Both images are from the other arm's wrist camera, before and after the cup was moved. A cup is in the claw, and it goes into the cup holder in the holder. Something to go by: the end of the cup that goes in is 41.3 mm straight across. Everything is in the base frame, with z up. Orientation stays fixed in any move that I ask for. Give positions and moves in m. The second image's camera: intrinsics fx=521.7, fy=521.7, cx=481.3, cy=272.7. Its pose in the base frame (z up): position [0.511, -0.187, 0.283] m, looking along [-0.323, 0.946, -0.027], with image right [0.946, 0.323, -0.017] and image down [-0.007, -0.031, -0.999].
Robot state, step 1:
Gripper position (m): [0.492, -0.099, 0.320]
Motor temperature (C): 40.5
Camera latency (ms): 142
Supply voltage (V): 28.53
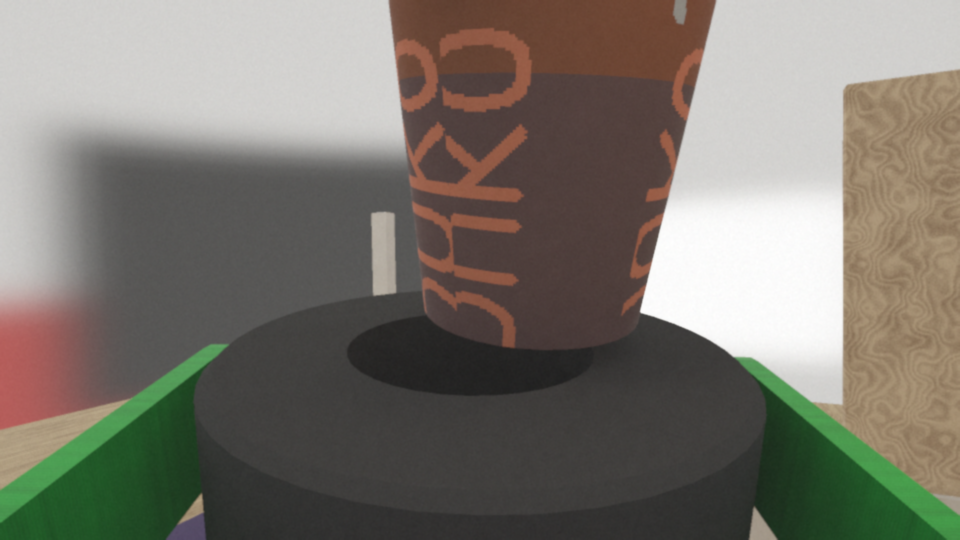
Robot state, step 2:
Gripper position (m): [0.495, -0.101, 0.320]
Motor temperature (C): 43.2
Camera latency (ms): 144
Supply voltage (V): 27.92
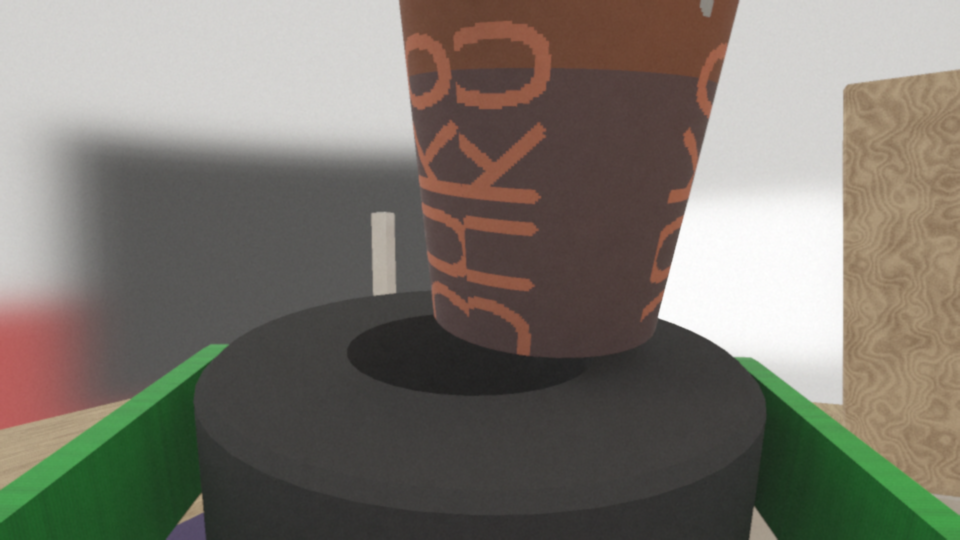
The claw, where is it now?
[0.495, -0.101, 0.320]
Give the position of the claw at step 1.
[0.492, -0.099, 0.320]
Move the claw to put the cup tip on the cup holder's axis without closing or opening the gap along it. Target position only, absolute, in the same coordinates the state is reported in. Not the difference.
[0.483, -0.107, 0.320]
